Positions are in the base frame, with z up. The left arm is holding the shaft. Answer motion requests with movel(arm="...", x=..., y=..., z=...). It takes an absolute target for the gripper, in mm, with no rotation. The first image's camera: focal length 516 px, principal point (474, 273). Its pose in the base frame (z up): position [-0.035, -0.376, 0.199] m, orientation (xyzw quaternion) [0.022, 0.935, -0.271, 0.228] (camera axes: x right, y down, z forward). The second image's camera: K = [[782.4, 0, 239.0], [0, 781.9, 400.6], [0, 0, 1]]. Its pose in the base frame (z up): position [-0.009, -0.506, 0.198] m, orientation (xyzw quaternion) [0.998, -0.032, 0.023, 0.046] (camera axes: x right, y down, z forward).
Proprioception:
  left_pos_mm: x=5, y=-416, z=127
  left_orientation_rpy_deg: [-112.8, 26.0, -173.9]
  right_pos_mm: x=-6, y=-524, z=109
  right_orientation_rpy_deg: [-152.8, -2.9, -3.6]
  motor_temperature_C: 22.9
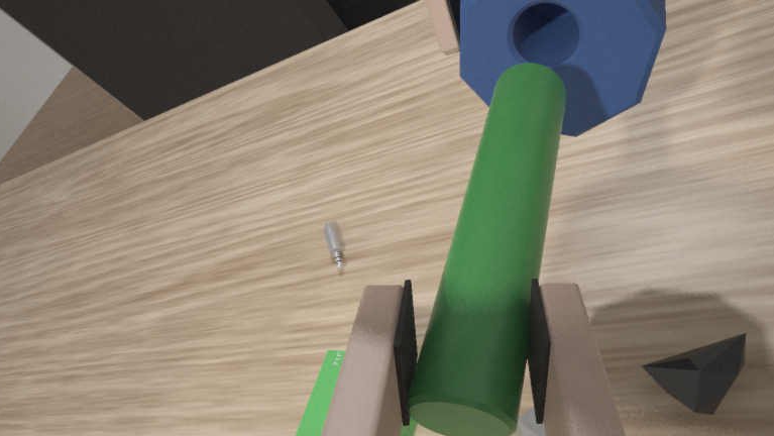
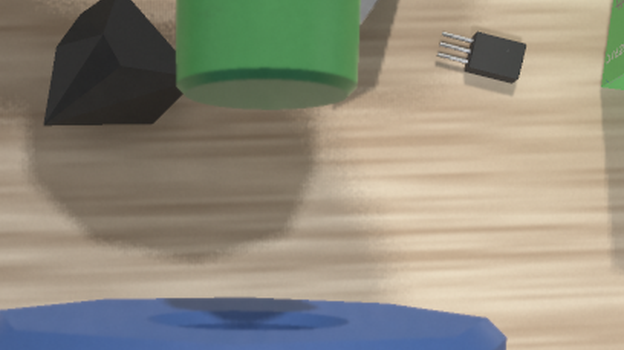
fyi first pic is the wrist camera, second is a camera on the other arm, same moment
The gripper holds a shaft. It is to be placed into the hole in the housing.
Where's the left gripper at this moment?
x=5, y=-416, z=127
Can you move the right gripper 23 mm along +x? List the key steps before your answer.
Now at x=-6, y=-524, z=109
Move by x=23, y=0, z=0
x: -6 + 23 = 17
y: -524 + 0 = -524
z: 109 + 0 = 109
=> movel(arm="right", x=17, y=-524, z=109)
